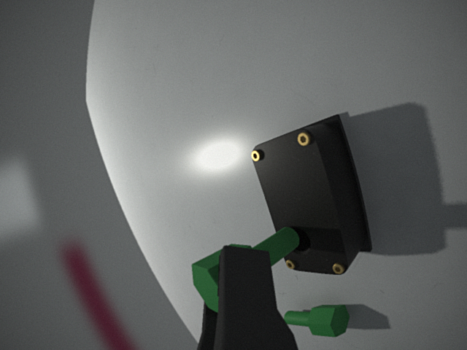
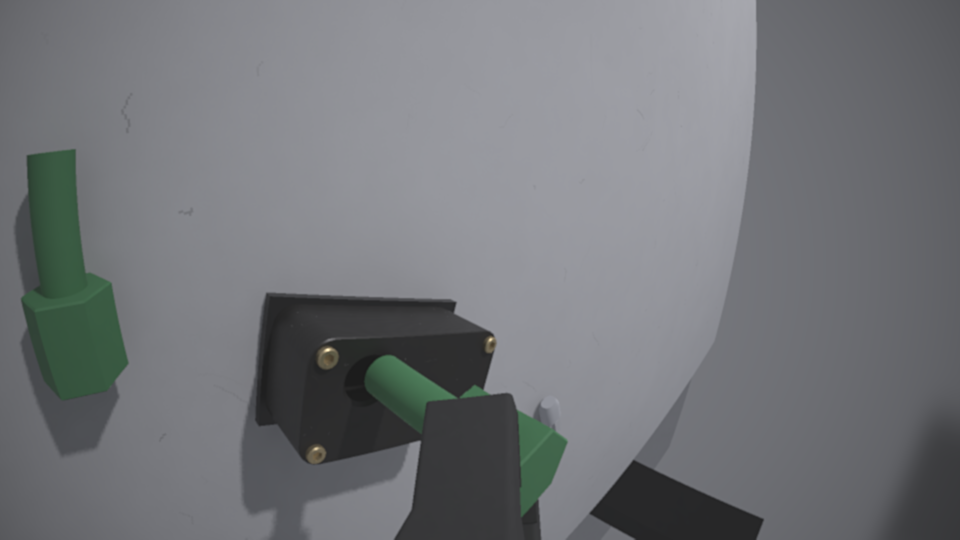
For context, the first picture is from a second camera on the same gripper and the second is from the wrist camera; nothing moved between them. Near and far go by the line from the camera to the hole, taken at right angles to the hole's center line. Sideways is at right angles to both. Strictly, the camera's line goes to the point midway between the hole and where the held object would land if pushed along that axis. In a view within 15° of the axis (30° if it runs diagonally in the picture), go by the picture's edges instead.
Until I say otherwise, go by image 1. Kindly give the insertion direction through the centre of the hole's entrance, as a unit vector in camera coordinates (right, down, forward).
[0.73, -0.27, 0.63]

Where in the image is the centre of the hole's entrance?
(297,240)

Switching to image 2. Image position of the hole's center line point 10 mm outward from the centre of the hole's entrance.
(387,397)

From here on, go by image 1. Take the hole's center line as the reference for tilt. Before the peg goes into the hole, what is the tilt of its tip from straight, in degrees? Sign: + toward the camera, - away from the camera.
-2°

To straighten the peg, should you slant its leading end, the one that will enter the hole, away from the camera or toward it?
toward

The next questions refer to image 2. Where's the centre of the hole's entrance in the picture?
(368,381)

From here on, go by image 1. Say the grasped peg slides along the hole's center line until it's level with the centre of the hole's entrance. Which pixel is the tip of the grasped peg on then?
(291,236)

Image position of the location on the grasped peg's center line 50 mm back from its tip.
(220,283)

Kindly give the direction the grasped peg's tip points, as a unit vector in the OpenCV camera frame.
[0.74, -0.23, 0.63]

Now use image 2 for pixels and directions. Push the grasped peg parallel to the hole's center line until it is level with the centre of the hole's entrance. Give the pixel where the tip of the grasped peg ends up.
(378,372)

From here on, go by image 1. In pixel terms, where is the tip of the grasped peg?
(289,237)

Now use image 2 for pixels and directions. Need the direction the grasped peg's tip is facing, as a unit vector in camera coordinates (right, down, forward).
[-0.75, -0.27, 0.61]

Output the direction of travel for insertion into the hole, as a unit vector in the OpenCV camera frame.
[-0.73, -0.26, 0.64]

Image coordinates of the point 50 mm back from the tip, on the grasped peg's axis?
(511,464)

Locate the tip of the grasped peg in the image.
(383,375)

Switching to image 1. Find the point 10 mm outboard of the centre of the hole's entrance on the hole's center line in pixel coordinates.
(287,249)

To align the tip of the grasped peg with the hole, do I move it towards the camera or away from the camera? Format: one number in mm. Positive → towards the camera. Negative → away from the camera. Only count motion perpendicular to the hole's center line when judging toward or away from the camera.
0.9

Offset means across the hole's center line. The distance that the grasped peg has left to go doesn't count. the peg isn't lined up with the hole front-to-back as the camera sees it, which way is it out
back, away from the camera
